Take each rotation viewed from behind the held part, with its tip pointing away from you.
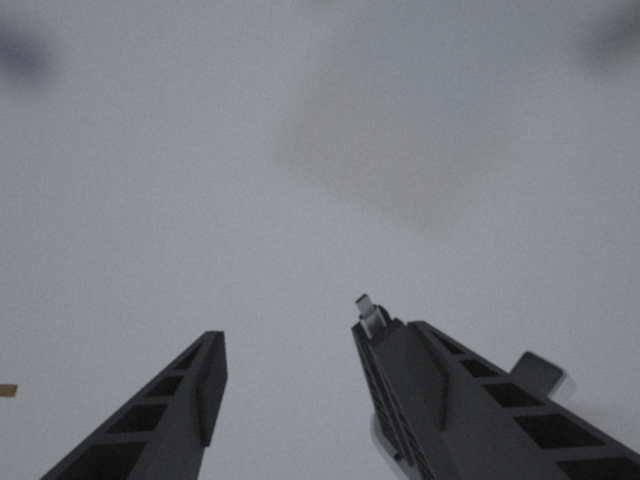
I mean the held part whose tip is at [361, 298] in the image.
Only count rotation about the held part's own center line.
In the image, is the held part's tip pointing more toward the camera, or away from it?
Toward
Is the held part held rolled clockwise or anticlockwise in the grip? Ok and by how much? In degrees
Clockwise, 3.1°
